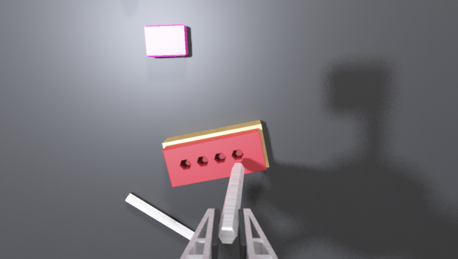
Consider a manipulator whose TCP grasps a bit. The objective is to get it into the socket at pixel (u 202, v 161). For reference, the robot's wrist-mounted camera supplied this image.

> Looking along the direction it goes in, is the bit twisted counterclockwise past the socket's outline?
No.

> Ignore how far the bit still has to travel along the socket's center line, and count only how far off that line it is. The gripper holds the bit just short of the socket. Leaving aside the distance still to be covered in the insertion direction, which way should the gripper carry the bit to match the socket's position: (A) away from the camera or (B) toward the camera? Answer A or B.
A

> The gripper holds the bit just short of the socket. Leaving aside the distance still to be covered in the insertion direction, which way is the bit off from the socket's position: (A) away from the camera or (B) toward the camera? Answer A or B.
B

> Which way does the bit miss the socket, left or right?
right

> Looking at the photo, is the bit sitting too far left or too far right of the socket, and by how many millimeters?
Too far right, 23.4 mm

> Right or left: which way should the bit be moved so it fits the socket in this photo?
left

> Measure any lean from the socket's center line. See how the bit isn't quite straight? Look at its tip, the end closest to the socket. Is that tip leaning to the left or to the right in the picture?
Right
